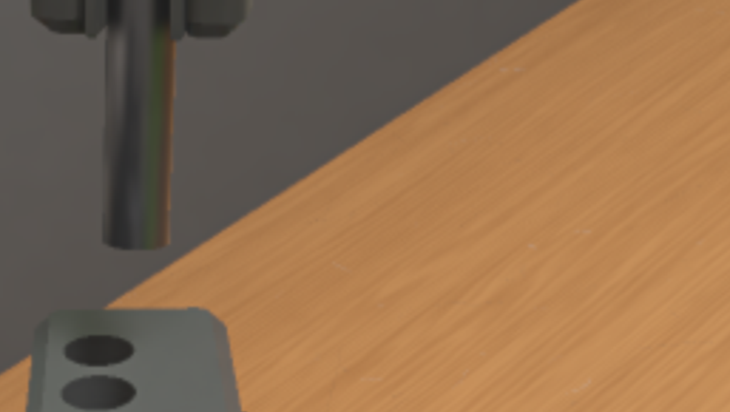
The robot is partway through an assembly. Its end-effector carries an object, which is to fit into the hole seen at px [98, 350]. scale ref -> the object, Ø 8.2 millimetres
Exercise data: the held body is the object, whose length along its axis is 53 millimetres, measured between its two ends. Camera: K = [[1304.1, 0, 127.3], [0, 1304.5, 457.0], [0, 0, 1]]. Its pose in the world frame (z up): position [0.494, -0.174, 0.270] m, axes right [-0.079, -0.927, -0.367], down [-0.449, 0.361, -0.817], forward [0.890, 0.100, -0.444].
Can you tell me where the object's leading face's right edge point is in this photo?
(168, 242)
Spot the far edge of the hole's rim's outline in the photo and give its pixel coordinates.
(99, 335)
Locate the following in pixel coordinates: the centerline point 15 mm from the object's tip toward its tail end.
(138, 118)
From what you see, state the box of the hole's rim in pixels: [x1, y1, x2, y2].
[63, 335, 134, 366]
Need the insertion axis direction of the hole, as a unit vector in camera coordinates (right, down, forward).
[0.01, 0.86, 0.51]
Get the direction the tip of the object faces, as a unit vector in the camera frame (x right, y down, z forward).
[-0.02, 0.91, 0.41]
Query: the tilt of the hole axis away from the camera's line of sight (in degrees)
64
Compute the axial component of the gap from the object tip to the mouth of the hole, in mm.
15.5
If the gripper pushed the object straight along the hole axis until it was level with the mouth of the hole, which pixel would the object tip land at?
(136, 354)
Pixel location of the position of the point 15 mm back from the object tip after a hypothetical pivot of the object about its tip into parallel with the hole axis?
(134, 121)
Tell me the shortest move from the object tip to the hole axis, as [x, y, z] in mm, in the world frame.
[1.6, 4.5, 1.8]
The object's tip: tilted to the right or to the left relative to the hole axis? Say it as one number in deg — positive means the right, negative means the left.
-2
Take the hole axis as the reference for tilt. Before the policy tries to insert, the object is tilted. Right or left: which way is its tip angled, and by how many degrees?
Left, 2 degrees
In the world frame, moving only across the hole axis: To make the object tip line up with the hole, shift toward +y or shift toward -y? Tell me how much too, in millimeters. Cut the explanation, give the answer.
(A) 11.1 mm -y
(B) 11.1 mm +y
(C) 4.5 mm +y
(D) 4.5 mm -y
C
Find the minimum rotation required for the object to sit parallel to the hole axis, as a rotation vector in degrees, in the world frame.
[-3, -6, -2]
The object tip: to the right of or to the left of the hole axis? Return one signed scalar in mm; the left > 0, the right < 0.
-4.9
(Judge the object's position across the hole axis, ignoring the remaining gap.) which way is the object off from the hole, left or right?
right
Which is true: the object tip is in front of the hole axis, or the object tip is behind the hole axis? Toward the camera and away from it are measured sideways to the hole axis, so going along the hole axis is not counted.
in front
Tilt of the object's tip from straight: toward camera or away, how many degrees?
Toward, 7°
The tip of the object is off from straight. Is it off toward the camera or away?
toward
